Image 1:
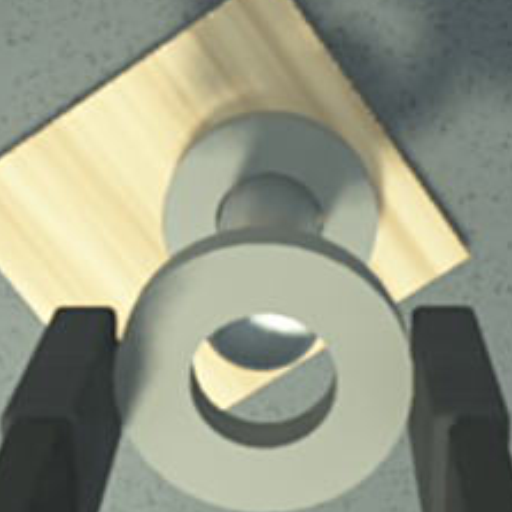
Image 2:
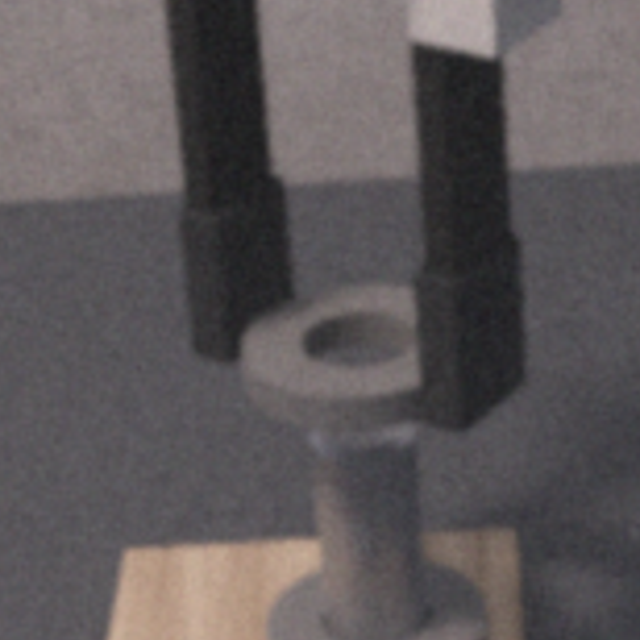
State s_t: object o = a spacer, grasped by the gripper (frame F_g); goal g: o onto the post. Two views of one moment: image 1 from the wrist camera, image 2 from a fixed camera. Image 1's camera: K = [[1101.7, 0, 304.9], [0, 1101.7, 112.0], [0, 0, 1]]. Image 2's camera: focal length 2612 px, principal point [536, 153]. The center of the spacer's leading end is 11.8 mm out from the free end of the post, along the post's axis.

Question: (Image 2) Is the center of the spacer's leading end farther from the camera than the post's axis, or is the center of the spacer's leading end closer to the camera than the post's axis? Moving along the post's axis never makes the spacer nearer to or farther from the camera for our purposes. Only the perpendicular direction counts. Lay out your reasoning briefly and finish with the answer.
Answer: Image 2: leading end at [361, 372], post at [362, 425]
Image 1: leading end at [265, 359], post at [260, 321]
Let g be the gap along the axis, d the offset away from image 2's camera, and s the offset to the right in image 2
s ≈ 0.6 mm
In image 2 it looks 9.7 mm out along the axis: 0.86 g + 0.51 d = 9.7
In image 1 it looks 5.5 mm out along the axis: 0.44 g - 0.65 d - 0.61 s = 5.5
Solving: g = 11.9 mm, d = -1.0 mm
Answer: closer
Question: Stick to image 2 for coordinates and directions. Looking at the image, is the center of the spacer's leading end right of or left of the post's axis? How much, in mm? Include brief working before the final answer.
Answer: Leading end at [361, 372], post at [362, 425]
Gap along the axis ≈ 11.8 mm
Pushed straight on, it lands at [365, 428]
Its miss has a component of 3.3 px right
Scale that way ≈ 5.37 px/mm
Offset = 3.3 / 5.37 = 0.6 mm
Answer: right, 0.6 mm
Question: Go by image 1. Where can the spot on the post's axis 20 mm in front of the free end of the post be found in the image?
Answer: [255, 384]
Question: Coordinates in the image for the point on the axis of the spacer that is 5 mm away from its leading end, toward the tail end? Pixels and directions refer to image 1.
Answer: [263, 375]
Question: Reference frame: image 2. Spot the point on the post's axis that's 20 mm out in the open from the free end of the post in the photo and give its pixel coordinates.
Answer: [354, 331]
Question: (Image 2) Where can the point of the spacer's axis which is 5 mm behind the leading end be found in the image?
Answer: [359, 349]
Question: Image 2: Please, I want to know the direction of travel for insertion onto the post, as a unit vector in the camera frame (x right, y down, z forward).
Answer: [0.04, 0.91, 0.42]
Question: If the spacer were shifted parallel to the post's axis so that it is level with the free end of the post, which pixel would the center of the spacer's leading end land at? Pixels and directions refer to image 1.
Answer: [267, 323]
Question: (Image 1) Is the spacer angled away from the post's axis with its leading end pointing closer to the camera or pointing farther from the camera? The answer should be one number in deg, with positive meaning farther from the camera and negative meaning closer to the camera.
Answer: 0
